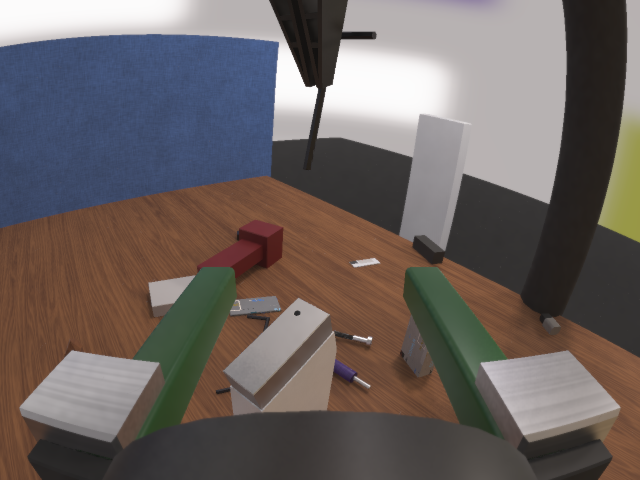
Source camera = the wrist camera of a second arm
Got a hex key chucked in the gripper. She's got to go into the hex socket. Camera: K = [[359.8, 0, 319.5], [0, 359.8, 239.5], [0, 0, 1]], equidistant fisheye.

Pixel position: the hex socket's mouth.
(297, 313)

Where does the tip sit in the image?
(306, 169)

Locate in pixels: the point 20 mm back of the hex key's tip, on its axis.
(314, 127)

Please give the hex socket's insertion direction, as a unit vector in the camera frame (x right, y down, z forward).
[0.11, 0.77, 0.63]

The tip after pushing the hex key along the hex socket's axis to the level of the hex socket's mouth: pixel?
(324, 288)

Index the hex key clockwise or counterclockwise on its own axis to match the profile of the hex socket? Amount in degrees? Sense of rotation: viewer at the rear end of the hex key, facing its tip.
Can't tell exactly from this view: probably between 9° clockwise and 36° counterclockwise. A closer look or another angle would help.

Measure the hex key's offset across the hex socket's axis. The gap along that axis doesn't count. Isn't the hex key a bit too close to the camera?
No

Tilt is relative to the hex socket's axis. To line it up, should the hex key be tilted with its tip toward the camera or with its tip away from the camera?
Tilt it 20° with its tip away from the camera.

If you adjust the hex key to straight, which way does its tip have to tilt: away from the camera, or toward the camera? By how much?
Away from the camera, 20 degrees

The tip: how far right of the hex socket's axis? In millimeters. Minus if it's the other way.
18.1

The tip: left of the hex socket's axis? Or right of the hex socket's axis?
right

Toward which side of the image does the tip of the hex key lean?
Left

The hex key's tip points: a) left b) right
a

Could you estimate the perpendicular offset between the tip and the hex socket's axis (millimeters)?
23.4
